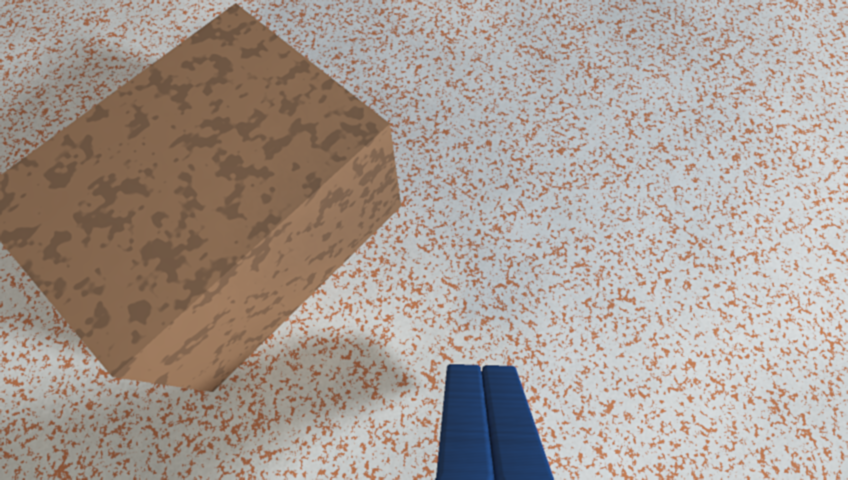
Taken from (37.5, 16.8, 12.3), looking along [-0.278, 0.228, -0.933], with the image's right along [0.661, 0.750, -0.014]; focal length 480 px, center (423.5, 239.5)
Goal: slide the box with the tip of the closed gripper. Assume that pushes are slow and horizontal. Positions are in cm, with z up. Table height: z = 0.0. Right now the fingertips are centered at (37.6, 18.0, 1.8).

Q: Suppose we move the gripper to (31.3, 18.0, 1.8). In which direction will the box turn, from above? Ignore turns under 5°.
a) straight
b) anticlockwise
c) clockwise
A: b
